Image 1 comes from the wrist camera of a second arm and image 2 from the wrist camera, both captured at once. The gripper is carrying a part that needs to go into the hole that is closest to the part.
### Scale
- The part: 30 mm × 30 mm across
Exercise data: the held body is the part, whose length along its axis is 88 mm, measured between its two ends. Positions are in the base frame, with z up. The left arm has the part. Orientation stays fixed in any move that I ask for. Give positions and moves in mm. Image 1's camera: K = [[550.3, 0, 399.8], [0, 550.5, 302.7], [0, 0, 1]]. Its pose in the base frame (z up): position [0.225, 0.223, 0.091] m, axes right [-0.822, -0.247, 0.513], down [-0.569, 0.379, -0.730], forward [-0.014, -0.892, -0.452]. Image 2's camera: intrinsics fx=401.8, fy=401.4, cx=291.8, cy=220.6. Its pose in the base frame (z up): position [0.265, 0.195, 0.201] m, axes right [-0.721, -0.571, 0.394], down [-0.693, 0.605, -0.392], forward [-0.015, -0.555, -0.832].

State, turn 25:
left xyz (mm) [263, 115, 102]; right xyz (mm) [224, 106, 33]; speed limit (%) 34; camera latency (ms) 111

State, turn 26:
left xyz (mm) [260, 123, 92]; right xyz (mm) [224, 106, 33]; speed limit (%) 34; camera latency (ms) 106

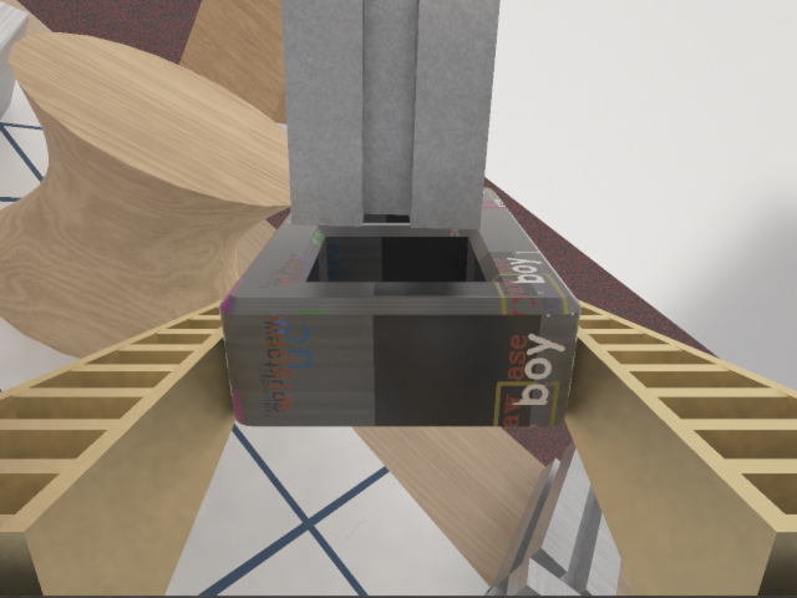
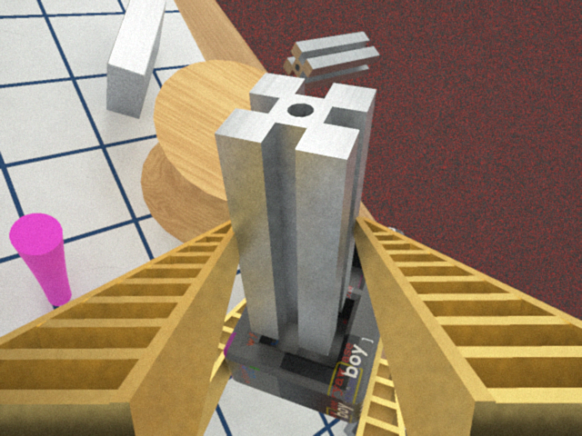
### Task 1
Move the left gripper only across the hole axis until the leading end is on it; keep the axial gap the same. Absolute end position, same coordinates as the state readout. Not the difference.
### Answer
[259, 120, 93]
